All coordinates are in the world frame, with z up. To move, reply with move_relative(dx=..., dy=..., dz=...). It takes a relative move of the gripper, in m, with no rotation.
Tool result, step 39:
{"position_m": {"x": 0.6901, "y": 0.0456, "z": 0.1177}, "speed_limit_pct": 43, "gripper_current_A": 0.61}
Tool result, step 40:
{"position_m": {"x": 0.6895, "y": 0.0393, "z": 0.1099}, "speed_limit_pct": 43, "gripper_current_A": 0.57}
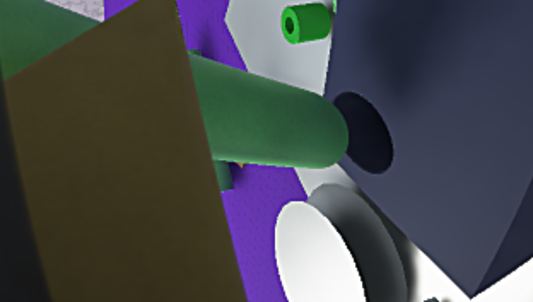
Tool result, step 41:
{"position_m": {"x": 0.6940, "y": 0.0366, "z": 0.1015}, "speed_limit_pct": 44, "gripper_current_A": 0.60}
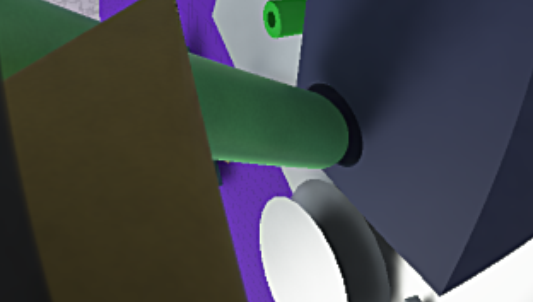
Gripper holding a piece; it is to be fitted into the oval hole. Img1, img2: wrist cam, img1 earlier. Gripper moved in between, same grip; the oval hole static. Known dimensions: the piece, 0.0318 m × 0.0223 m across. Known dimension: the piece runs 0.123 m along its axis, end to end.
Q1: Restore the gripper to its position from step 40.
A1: move_relative(dx=-0.0045, dy=0.0027, dz=0.0084)

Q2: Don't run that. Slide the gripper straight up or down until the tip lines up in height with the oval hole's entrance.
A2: move_relative(dx=0.0000, dy=0.0000, dz=-0.0066)
